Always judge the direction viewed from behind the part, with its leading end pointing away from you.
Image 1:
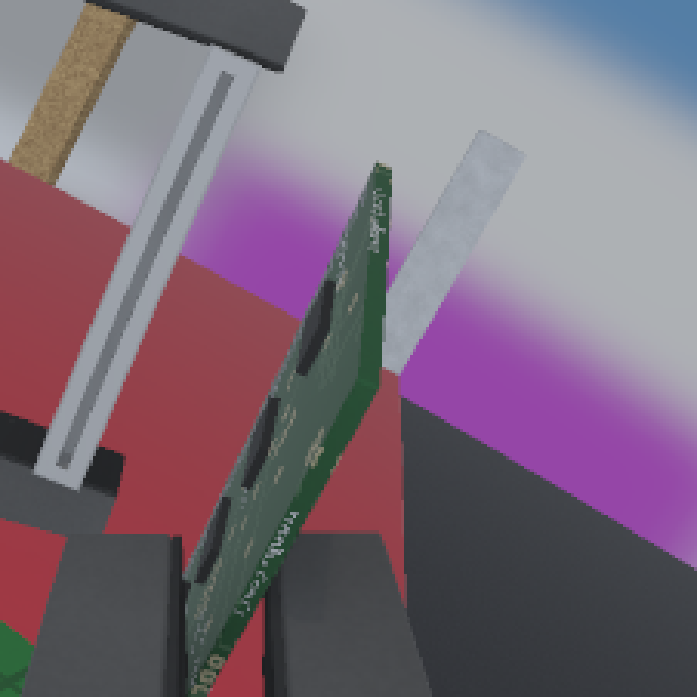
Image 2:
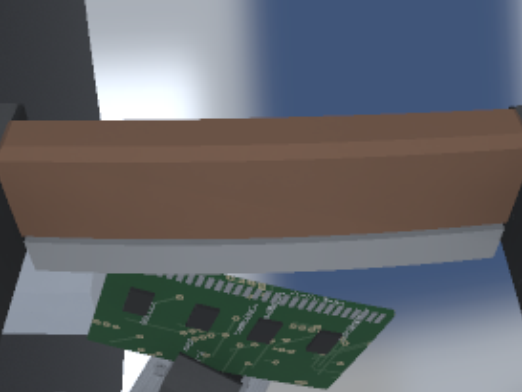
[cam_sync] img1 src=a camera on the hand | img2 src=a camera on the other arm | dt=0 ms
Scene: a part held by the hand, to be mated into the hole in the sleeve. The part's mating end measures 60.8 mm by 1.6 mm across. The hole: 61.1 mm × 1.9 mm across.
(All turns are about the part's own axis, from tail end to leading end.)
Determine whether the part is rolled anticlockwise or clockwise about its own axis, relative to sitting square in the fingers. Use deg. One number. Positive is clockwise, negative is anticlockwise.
19
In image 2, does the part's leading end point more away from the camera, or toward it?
toward
